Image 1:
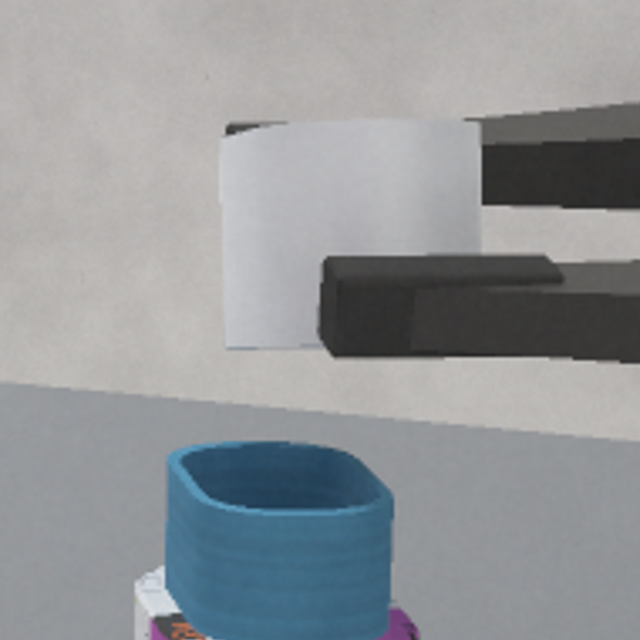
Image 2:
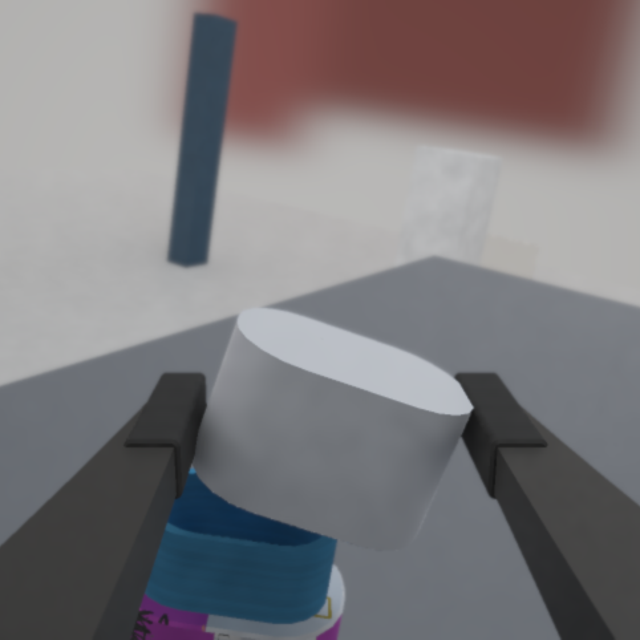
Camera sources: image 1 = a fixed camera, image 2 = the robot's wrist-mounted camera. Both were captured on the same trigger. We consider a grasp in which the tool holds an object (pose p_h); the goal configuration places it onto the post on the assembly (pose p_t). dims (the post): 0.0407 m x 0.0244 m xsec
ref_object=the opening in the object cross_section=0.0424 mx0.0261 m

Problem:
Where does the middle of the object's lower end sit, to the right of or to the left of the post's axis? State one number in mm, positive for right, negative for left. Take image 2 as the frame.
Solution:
+11.3
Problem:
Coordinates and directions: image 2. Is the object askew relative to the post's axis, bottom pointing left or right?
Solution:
left
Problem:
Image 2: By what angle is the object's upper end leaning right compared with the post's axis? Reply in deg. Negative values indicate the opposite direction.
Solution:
+11
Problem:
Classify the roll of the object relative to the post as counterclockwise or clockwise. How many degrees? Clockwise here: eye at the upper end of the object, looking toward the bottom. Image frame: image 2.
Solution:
counterclockwise, 1°
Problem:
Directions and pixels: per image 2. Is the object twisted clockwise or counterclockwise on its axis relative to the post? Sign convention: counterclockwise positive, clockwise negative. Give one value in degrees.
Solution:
+1
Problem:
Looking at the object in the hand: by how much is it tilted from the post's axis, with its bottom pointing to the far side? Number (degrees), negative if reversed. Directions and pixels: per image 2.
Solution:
-1
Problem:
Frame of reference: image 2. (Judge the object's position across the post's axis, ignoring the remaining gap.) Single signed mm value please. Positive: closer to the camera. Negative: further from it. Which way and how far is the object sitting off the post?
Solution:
11.1
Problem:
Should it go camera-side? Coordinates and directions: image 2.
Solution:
No.
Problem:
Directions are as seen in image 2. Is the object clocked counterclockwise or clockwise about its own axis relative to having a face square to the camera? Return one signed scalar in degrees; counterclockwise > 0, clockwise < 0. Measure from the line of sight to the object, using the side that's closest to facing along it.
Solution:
+11
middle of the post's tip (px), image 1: (277, 476)
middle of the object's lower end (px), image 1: (350, 347)
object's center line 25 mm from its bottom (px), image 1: (347, 146)
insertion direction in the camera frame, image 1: [-0.02, 0.96, 0.27]
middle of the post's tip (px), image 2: (243, 506)
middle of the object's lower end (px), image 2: (305, 484)
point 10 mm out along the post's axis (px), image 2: (250, 463)
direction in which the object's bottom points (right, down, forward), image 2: [-0.34, 0.92, 0.20]
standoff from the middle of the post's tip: 14.0 mm
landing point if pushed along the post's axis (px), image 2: (294, 549)
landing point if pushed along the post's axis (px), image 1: (347, 455)
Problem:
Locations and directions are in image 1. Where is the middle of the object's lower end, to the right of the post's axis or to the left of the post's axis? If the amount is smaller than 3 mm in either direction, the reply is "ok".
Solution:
right
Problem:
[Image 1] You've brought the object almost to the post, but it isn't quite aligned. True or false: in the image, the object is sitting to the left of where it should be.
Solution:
False
